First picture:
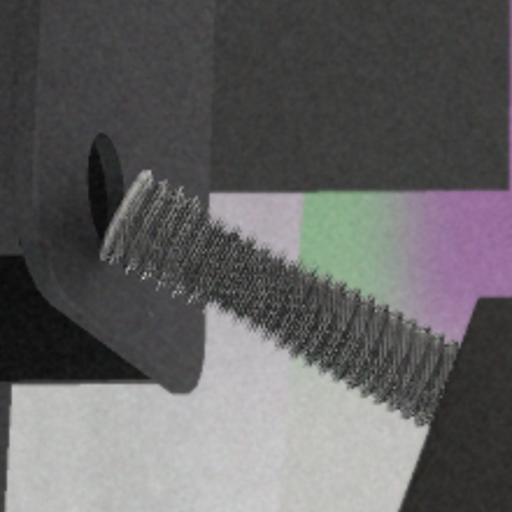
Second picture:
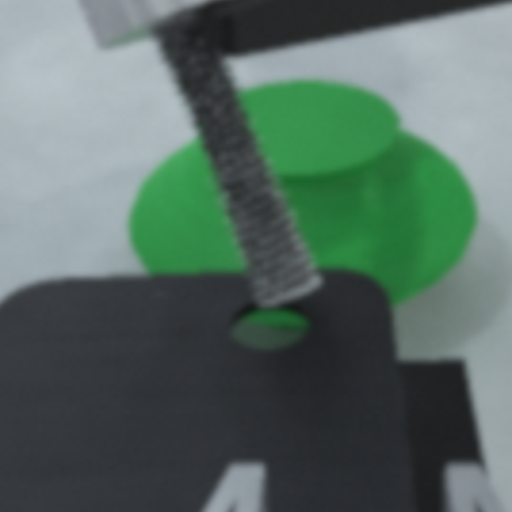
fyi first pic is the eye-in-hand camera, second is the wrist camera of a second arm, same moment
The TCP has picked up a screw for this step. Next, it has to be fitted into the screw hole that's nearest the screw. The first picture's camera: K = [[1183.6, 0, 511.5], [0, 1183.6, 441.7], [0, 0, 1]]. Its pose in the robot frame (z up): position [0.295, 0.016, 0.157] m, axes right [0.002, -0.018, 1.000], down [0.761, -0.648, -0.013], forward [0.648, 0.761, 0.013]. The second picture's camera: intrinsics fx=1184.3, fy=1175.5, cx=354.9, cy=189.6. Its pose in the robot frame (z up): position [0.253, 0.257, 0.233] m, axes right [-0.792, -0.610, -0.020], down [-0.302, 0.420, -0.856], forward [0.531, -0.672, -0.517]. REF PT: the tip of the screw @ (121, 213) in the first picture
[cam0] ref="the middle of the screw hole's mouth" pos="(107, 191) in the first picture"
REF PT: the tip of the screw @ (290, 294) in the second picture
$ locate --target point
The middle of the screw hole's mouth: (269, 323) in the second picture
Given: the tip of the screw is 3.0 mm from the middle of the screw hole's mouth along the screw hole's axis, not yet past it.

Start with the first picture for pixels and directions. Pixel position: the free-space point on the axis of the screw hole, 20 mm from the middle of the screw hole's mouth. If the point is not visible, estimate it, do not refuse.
(277, 189)
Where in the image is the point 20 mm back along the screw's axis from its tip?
(279, 298)
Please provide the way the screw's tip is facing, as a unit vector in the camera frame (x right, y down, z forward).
[-0.85, -0.46, -0.27]
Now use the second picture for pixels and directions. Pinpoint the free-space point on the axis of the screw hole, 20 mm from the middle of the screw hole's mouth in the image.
(262, 223)
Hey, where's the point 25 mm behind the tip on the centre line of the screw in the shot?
(235, 157)
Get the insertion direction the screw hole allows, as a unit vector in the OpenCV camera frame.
[0.02, 0.86, 0.52]
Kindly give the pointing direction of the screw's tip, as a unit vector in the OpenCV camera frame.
[0.36, 0.93, 0.09]
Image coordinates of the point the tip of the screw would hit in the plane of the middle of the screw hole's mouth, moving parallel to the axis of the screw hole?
(291, 308)
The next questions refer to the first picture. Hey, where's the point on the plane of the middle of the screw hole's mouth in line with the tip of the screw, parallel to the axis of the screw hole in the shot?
(95, 213)
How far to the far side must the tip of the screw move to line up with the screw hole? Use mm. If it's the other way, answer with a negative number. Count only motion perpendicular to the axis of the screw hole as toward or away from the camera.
+4.9
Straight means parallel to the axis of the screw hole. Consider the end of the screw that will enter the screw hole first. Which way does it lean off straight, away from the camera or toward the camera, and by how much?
Toward the camera, 10°
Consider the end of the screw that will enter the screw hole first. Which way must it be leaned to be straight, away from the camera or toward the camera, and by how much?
Away from the camera, 10°
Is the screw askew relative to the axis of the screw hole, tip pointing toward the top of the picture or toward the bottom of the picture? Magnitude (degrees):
31° up
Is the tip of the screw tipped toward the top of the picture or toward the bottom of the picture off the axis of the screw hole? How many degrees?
31° up
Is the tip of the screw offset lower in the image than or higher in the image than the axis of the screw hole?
lower
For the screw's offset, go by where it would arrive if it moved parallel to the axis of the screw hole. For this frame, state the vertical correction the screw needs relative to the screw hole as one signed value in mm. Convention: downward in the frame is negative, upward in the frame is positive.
+2.4 mm
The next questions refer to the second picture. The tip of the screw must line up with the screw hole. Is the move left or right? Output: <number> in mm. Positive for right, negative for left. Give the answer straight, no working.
-3.9
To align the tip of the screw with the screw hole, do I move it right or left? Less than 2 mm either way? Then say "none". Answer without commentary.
left
